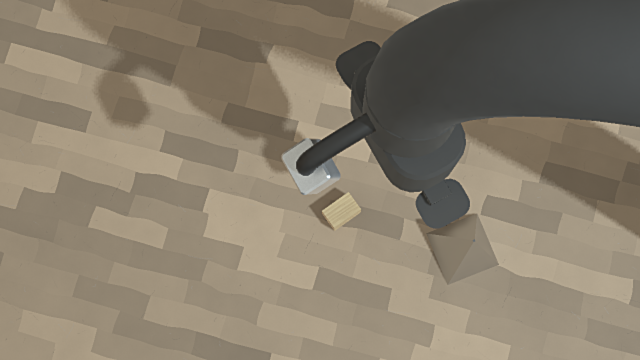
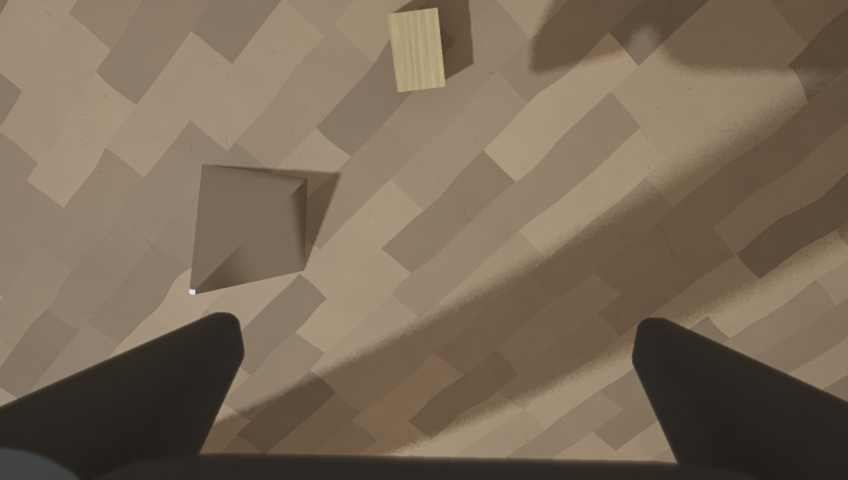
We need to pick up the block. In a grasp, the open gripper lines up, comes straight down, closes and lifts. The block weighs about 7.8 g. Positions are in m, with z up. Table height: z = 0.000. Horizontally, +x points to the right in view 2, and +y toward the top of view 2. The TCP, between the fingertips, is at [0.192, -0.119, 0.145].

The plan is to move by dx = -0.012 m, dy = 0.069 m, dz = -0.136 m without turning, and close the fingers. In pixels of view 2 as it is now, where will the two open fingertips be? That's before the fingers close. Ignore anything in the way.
[301, 16] and [520, 15]

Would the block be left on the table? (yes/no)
no

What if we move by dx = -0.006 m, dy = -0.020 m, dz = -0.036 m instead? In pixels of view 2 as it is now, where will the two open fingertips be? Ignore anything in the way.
[270, 322] and [563, 326]

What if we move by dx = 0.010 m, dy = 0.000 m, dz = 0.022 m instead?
[255, 401] and [728, 409]
